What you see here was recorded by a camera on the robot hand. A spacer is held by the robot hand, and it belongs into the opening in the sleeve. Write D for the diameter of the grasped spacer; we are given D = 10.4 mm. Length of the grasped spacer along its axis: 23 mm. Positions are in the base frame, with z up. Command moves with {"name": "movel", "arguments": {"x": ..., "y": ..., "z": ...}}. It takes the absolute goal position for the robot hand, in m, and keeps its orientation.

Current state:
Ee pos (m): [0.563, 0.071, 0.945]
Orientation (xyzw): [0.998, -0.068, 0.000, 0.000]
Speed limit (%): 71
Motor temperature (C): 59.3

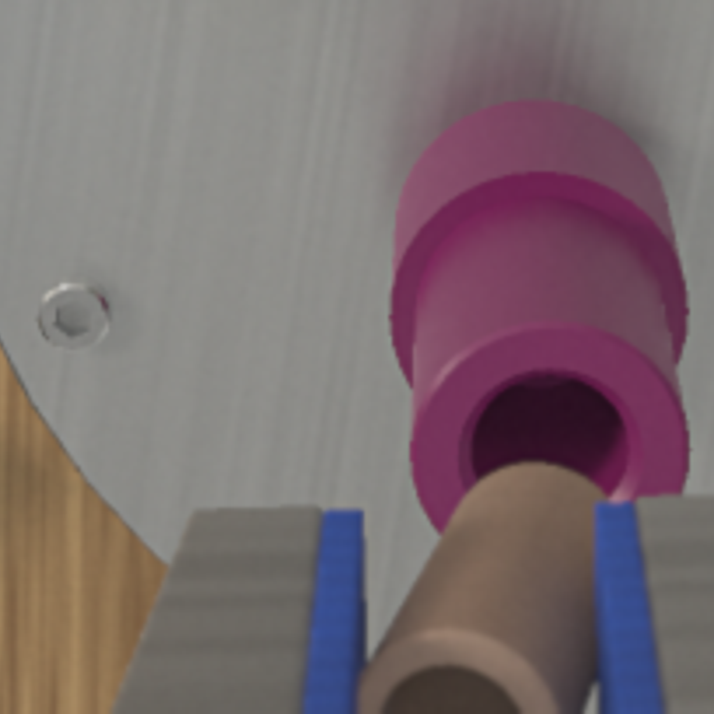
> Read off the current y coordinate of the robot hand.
0.071 m
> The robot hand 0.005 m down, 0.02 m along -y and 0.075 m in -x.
{"name": "movel", "arguments": {"x": 0.488, "y": 0.051, "z": 0.940}}
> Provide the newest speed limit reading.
71%
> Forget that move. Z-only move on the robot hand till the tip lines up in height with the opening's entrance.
{"name": "movel", "arguments": {"x": 0.563, "y": 0.071, "z": 0.909}}
